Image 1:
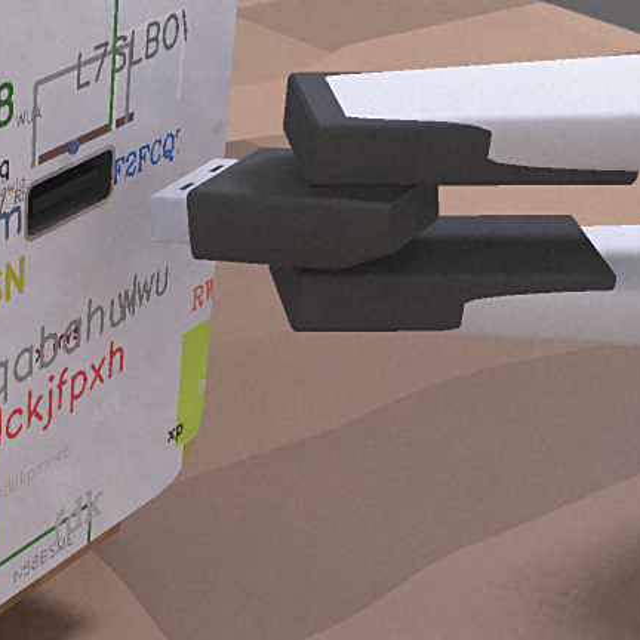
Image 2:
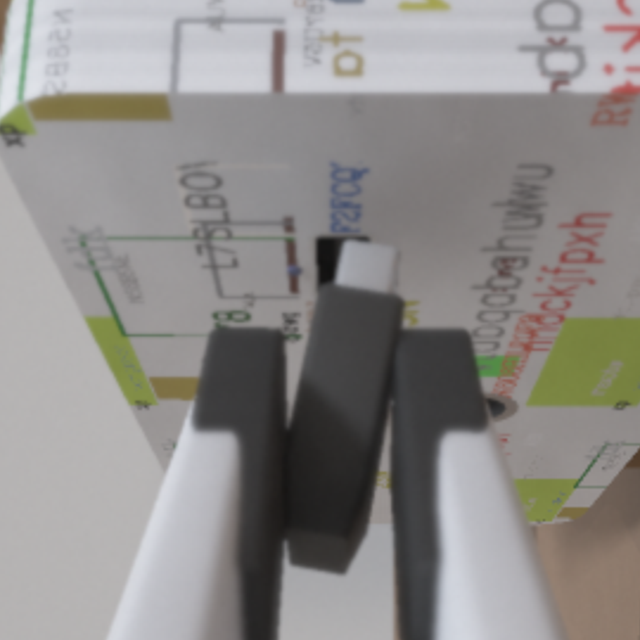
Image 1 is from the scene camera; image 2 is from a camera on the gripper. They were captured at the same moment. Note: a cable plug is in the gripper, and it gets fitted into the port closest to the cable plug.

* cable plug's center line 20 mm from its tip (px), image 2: [339, 439]
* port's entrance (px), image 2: [342, 269]
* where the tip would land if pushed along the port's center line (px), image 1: [129, 184]
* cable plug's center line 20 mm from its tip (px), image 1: [319, 207]
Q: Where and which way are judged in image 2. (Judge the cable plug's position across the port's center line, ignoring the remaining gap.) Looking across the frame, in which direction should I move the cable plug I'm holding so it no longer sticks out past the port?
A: To the left.
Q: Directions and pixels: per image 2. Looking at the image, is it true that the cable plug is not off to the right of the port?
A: No
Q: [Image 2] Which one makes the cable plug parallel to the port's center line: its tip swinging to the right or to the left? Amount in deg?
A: 10° left
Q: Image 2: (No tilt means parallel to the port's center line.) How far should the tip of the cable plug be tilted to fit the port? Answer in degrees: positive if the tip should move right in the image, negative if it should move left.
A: -10°
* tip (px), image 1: [184, 199]
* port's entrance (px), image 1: [70, 192]
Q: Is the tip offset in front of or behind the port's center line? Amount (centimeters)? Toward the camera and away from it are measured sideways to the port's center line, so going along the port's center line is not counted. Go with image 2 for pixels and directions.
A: 1.41 cm in front
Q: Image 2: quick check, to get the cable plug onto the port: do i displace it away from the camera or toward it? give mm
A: away from the camera, 14.1 mm
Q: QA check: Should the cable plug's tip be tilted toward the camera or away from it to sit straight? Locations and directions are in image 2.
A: The tip should be tilted 4° toward the camera.
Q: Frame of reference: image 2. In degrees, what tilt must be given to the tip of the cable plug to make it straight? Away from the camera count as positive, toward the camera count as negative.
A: -4°
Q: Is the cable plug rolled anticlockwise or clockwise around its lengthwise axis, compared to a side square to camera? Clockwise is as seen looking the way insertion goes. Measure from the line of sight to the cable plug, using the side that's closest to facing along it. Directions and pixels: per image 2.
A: anticlockwise
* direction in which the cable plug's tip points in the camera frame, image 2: [0.18, -0.91, 0.38]
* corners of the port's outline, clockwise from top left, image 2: [314, 235], [371, 235], [367, 300], [317, 300]
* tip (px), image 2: [370, 283]
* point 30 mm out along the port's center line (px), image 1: [266, 249]
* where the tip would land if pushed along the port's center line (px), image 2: [369, 216]
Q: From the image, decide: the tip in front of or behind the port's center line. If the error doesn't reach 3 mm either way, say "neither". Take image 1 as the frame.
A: behind
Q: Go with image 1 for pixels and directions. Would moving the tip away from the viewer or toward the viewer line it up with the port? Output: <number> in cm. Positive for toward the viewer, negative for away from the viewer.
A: 1.42
